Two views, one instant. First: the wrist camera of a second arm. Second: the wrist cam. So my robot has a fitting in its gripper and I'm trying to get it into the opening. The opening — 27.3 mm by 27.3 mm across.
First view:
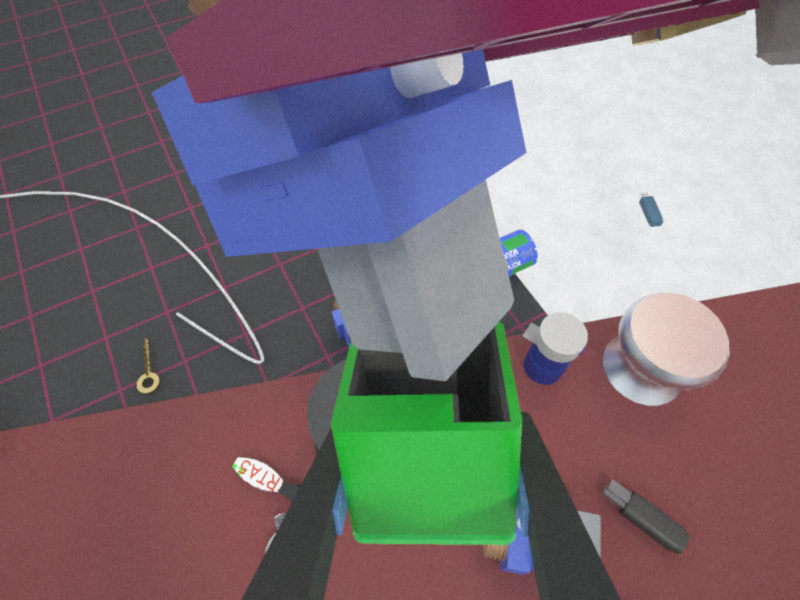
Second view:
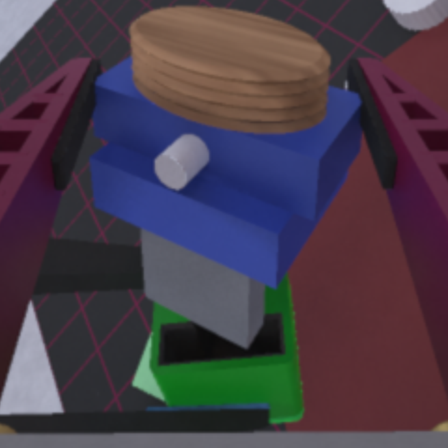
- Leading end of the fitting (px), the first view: [424, 337]
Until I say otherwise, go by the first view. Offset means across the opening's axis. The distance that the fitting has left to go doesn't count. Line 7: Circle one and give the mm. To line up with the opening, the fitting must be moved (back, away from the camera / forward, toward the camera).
Forward, toward the camera, 2 mm
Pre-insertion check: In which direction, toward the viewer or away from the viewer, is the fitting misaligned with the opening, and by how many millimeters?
Away from the viewer, 2 mm
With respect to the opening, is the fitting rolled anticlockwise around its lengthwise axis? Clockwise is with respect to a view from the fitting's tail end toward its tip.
No
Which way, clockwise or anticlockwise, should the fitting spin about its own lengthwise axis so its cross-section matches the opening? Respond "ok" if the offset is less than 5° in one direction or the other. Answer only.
Anticlockwise
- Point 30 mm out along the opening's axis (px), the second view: [199, 225]
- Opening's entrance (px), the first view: [426, 369]
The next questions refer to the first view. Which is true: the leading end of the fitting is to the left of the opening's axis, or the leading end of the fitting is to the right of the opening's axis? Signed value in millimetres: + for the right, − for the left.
0
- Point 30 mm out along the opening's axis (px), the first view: [416, 228]
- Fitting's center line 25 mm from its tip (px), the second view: [225, 200]
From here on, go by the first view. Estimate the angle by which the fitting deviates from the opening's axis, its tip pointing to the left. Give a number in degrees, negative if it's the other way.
-12
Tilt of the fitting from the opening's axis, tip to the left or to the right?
Right
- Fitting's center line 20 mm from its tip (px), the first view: [394, 241]
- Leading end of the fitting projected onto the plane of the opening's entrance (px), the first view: [425, 362]
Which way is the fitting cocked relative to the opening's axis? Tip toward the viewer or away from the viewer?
Toward
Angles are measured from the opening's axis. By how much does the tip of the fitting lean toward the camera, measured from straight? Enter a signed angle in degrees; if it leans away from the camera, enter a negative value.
9°
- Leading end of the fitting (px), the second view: [225, 283]
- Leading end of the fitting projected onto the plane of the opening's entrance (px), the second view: [228, 296]
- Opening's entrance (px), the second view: [220, 298]
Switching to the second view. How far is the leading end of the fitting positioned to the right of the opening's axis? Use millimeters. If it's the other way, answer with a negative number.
+2
